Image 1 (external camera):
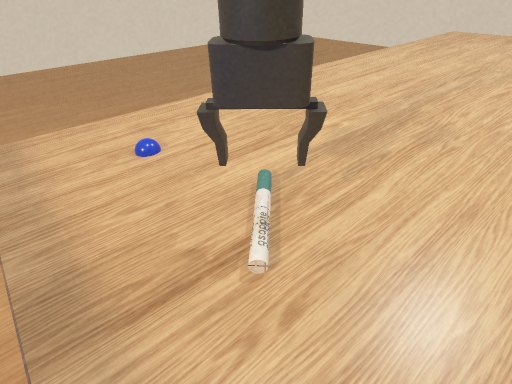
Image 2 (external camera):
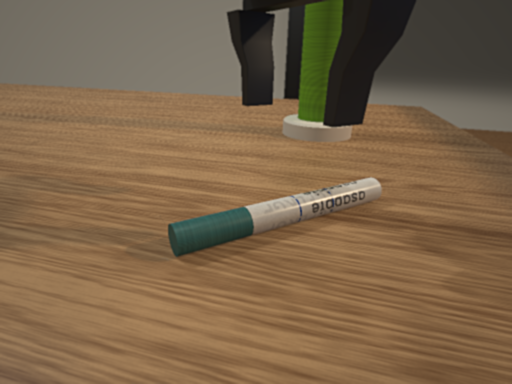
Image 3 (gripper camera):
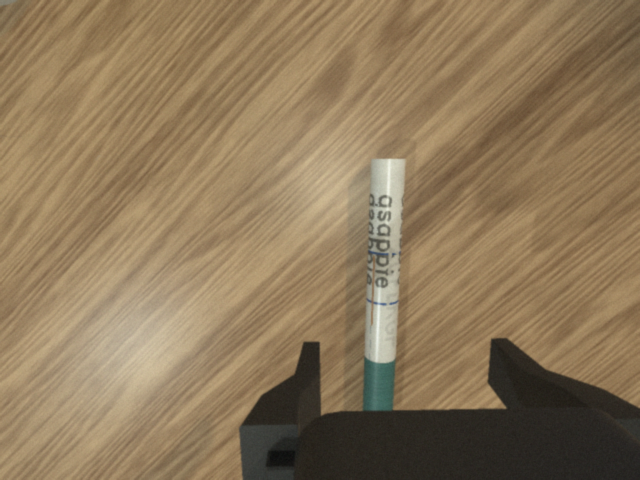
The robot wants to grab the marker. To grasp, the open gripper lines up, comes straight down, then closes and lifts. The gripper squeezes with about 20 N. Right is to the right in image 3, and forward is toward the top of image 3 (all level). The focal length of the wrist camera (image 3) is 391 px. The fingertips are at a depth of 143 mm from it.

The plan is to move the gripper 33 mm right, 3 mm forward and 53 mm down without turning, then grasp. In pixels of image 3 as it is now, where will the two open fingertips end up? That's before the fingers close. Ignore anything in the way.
(385, 303) and (509, 301)

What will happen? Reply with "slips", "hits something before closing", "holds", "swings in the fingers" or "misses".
hits something before closing

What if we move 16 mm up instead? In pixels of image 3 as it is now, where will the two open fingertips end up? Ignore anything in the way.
(320, 388) and (509, 385)

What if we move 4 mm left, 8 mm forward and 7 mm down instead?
(309, 334) and (472, 332)

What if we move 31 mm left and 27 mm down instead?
(247, 332) and (390, 329)

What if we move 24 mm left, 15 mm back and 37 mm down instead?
(267, 351) and (400, 348)
